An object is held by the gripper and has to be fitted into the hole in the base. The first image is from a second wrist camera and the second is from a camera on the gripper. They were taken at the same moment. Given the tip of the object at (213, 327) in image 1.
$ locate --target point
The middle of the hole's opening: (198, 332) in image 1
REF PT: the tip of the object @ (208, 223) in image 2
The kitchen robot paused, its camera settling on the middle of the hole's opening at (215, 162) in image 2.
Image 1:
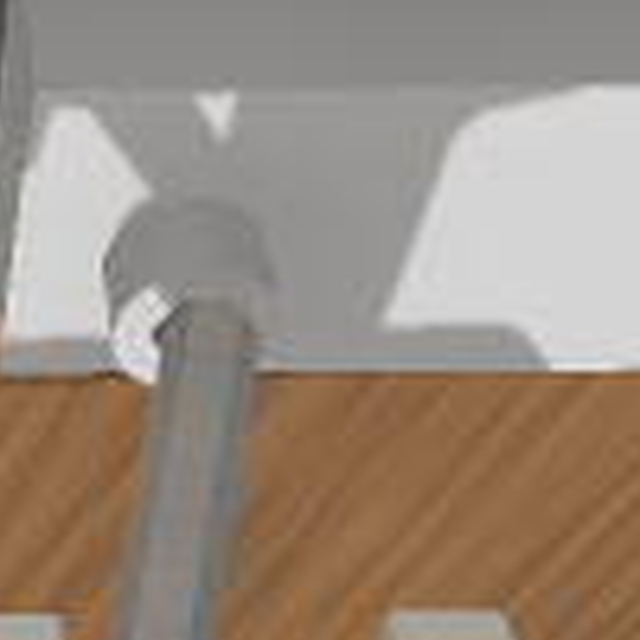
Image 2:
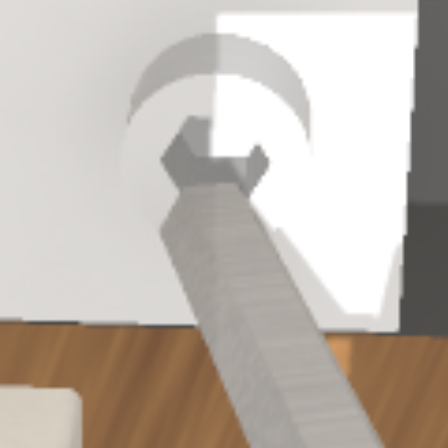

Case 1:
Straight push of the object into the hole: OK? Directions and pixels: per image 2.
Not yet. Tilt the object's tail end 14.2° left and 2.7° away from the camera, pivoting on its tip. Shift the object 3.4 mm towards the camera. Then guide it straight in.
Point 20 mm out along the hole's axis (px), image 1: (233, 525)
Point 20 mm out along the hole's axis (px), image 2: (199, 294)
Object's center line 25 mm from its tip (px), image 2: (293, 398)
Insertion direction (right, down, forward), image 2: [-0.01, -0.38, 0.92]
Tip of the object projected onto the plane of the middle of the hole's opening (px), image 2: (211, 205)
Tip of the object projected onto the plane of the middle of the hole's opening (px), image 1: (208, 301)
